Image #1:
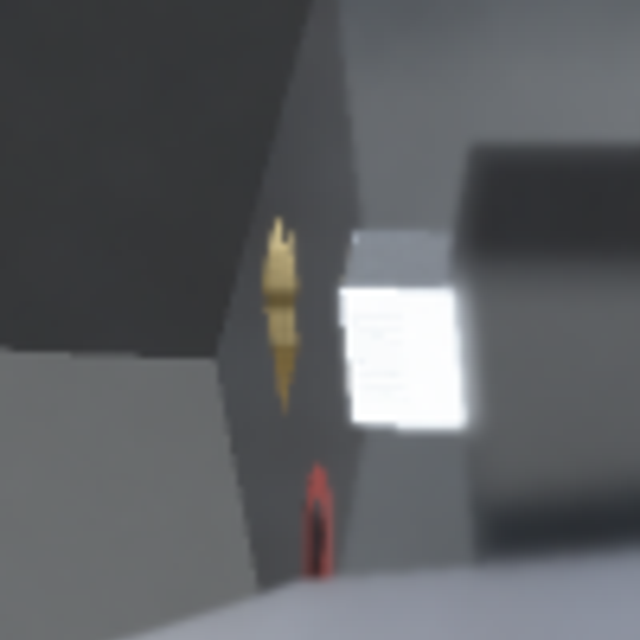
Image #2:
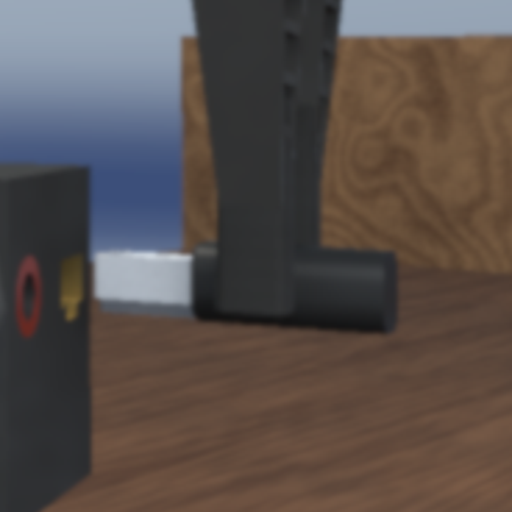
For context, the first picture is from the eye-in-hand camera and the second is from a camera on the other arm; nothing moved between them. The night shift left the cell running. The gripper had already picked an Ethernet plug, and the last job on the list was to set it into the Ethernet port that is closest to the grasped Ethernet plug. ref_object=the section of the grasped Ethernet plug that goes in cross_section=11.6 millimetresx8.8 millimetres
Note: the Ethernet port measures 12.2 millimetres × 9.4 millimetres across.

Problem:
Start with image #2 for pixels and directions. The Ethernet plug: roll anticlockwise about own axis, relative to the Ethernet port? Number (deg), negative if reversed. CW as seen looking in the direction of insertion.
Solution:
-3
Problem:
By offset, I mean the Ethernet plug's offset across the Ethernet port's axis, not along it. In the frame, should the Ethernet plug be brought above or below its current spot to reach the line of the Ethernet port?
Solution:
Below
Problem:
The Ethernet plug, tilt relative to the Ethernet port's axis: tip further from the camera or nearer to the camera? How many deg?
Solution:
Further, 1°
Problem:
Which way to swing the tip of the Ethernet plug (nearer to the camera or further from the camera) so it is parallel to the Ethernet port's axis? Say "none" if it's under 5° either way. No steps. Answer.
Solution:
none
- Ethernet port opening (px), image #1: [280, 314]
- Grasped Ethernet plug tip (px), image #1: [352, 326]
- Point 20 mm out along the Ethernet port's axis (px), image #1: [570, 320]
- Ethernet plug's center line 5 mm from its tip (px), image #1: [425, 329]
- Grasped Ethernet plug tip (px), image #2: [104, 274]
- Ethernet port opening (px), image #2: [71, 280]
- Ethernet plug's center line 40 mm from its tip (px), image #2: [375, 291]
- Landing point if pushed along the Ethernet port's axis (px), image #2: [71, 272]
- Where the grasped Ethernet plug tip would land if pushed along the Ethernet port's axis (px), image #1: [277, 324]
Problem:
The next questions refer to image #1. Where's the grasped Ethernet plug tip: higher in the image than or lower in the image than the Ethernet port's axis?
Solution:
Lower
